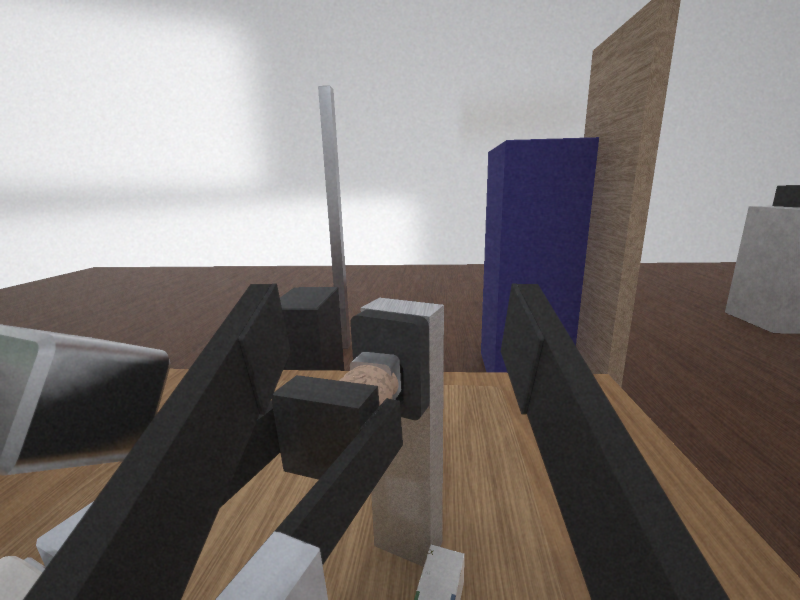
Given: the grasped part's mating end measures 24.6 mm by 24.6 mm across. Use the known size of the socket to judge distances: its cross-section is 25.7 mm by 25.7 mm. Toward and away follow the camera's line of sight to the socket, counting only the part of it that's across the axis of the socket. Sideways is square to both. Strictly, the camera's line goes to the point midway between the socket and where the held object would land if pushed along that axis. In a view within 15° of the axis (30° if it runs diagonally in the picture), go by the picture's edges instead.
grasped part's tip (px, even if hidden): [381, 371]
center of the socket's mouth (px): [383, 380]
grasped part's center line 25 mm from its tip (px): [362, 392]
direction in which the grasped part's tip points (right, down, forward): [0.34, -0.27, 0.90]
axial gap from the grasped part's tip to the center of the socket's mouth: 2 mm
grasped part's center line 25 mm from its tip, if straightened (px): [358, 392]
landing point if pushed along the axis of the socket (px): [383, 370]
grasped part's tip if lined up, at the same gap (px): [381, 382]
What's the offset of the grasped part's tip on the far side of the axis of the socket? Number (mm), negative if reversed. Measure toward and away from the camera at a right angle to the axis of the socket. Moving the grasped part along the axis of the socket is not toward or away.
-5
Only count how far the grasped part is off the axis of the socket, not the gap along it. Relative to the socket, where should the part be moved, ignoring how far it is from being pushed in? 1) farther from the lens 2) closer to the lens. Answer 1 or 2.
1
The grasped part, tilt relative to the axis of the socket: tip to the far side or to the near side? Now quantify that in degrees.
4° to the far side
